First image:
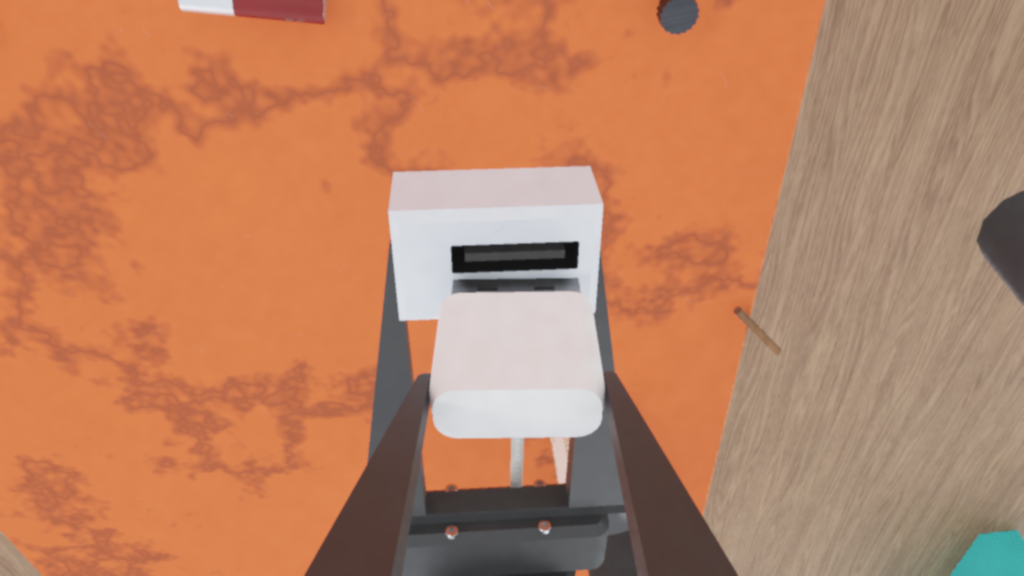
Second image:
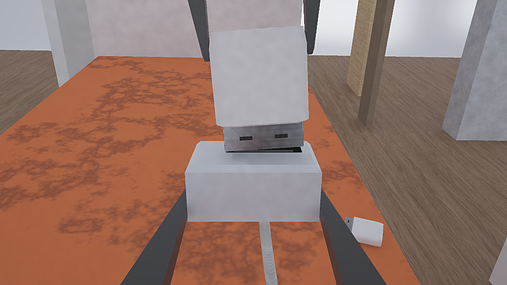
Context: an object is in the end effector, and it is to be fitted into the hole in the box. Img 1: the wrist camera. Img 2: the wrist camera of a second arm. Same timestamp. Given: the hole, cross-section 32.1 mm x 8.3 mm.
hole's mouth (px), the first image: (515, 257)
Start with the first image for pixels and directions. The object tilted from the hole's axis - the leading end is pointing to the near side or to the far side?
far side
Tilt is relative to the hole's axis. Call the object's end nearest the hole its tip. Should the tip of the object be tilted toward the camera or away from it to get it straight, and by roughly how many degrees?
Toward the camera, 2°
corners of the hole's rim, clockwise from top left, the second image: (226, 145), (300, 145), (302, 152), (225, 152)
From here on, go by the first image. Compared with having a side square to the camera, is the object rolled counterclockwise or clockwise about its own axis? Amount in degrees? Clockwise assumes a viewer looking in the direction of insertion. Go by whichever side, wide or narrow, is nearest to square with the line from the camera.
0 degrees
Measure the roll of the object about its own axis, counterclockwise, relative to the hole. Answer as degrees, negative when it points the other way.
1
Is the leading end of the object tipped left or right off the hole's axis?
right
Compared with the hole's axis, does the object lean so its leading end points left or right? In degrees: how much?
right, 4 degrees
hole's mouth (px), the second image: (263, 149)
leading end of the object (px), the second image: (263, 146)
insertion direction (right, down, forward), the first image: [-0.07, -0.57, 0.82]
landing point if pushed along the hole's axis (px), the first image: (514, 282)
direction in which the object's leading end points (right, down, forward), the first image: [0.00, -0.54, 0.84]
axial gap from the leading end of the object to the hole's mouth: 3.9 mm
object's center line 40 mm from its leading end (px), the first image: (517, 394)
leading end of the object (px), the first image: (515, 290)
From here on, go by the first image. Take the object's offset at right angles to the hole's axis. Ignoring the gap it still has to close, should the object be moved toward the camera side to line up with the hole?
Yes
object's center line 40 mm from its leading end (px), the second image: (257, 45)
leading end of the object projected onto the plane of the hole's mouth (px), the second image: (263, 155)
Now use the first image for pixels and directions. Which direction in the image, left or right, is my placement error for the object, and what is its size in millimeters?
Left, 1.0 mm
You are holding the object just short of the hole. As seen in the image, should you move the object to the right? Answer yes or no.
Yes
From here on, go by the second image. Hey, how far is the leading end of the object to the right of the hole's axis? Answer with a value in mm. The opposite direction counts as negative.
0.1
